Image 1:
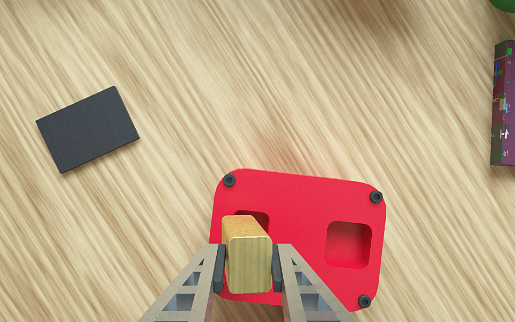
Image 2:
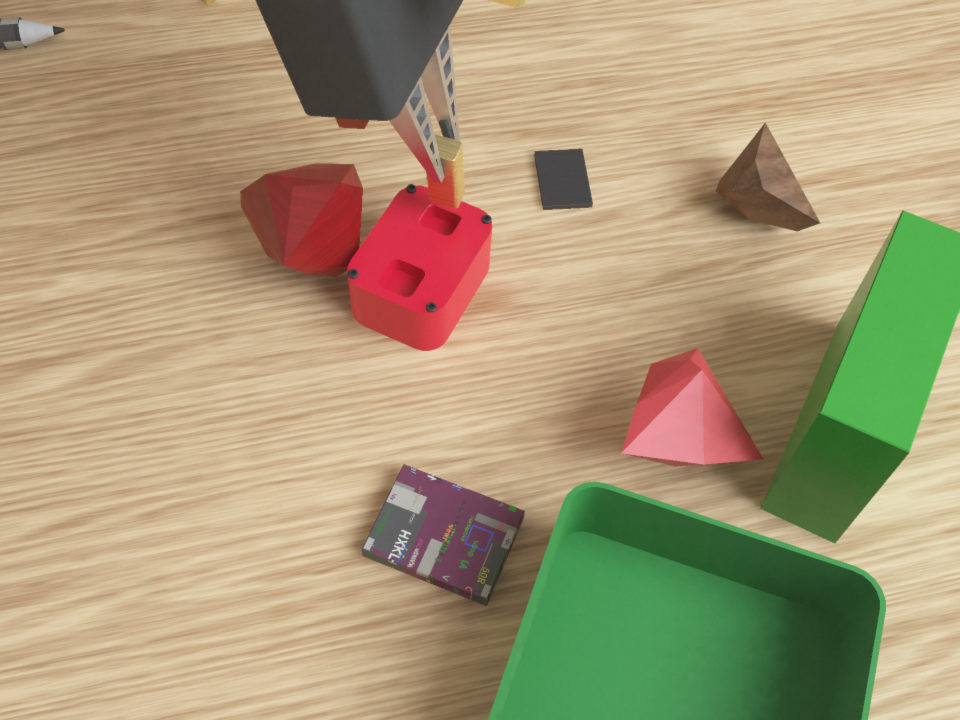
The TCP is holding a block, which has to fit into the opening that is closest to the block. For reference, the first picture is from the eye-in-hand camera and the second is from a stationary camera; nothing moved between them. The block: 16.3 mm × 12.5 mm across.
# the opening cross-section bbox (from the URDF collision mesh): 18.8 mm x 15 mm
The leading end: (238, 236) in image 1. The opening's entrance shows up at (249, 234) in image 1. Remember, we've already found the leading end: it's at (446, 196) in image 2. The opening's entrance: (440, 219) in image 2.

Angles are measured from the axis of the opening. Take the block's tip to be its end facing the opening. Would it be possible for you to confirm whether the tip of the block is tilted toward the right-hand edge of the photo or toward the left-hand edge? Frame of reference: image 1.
It is tilted toward the left-hand edge.
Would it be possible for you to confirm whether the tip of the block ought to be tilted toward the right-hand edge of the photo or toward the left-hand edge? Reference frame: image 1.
It ought to be tilted toward the right-hand edge.
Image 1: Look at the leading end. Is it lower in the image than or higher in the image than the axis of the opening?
higher
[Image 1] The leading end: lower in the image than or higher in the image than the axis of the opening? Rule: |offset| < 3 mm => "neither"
neither
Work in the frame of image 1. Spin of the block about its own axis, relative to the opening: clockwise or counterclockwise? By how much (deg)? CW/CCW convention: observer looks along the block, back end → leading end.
6.3° counterclockwise
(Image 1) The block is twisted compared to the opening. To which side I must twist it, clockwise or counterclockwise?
Clockwise
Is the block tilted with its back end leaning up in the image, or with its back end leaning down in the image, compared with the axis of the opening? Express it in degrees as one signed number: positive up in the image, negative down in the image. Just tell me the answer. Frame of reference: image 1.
-1.2
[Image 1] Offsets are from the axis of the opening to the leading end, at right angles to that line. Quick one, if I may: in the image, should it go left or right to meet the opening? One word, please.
right
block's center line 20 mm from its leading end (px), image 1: (243, 248)
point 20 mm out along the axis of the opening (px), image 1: (250, 244)
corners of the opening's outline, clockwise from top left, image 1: (234, 210), (269, 214), (264, 258), (229, 254)
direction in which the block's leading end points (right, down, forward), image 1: [-0.14, -0.02, 0.99]
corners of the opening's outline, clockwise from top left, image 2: (430, 203), (462, 216), (449, 236), (417, 223)
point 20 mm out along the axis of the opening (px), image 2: (440, 195)
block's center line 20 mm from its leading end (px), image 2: (445, 172)
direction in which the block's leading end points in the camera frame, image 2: [0.02, 0.45, 0.89]
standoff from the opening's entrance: 14.6 mm
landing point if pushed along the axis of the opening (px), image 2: (446, 214)
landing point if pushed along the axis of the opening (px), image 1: (238, 230)
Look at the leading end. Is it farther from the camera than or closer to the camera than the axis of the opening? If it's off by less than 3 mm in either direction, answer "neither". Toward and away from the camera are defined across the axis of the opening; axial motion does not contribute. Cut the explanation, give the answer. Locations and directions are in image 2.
farther
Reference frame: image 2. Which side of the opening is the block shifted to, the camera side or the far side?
The far side, 3.8 mm.
